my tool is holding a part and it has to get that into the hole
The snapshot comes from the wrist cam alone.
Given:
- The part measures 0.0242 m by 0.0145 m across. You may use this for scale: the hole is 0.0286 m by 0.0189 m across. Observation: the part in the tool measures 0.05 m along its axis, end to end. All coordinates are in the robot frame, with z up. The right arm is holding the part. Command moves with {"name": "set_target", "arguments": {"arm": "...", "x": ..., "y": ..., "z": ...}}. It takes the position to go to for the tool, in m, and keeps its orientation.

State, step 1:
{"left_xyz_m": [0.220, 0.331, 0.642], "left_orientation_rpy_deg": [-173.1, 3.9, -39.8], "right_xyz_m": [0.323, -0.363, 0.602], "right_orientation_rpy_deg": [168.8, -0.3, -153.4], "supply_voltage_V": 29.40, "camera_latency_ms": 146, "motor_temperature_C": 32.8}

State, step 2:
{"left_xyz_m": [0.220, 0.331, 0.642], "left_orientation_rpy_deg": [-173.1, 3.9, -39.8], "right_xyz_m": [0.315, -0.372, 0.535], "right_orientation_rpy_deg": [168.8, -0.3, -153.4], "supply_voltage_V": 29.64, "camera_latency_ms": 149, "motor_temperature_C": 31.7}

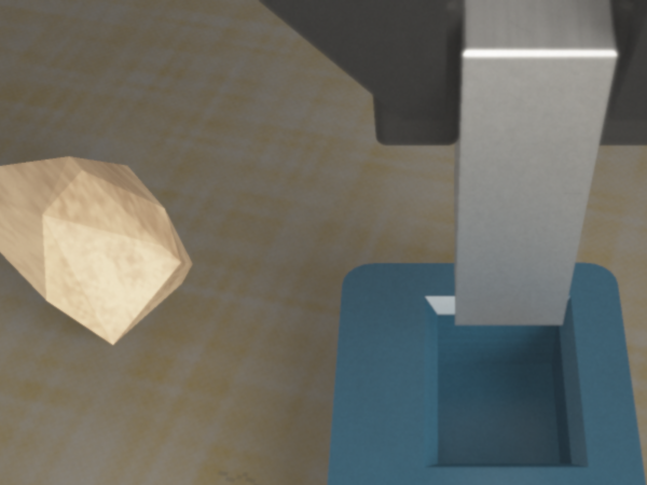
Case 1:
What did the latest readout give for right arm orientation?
[168.8, -0.3, -153.4]
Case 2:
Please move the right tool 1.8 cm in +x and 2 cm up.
{"name": "set_target", "arguments": {"arm": "right", "x": 0.333, "y": -0.372, "z": 0.555}}
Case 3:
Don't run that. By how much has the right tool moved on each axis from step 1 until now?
[-0.008, -0.009, -0.067]
